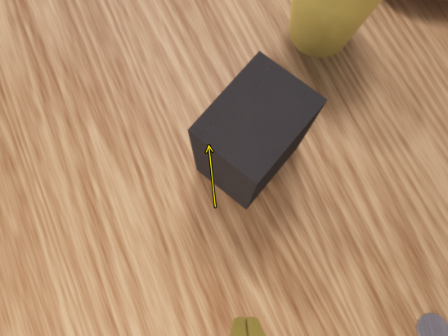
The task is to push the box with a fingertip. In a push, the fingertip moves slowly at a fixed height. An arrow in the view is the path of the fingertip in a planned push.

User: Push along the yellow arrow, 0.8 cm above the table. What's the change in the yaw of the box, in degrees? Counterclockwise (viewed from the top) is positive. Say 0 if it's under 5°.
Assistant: -31

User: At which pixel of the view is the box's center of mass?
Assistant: [251, 140]

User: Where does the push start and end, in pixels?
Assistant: From [215, 206] to [208, 145]
